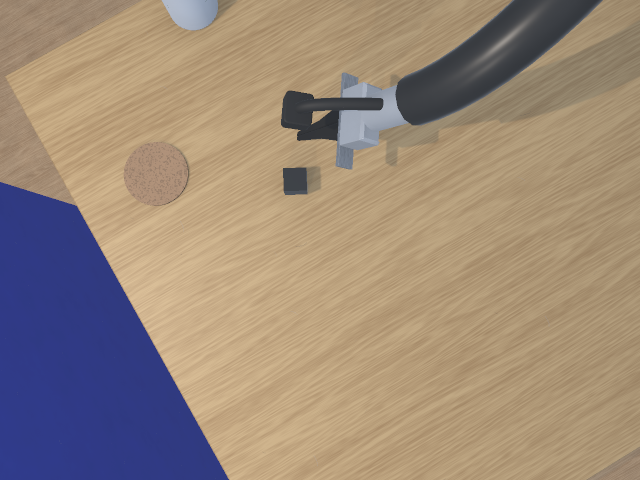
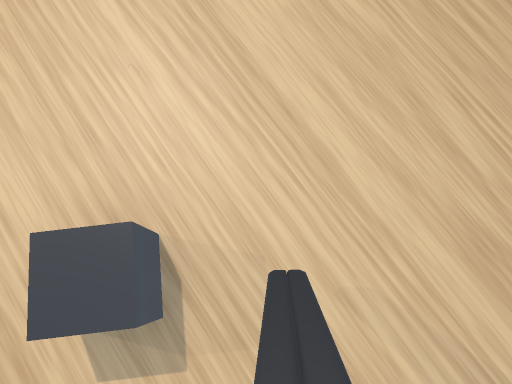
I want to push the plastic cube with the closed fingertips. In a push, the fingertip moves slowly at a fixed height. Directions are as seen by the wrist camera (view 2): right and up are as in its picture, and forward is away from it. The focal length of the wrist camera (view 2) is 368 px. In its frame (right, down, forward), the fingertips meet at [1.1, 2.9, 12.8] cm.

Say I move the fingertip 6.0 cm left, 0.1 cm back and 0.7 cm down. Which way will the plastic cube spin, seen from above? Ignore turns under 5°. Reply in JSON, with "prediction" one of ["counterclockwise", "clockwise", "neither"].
{"prediction": "clockwise"}

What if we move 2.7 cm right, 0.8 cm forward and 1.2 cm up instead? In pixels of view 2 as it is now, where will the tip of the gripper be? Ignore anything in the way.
[358, 235]

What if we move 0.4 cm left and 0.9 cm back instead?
[275, 280]

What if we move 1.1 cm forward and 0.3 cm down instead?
[284, 275]
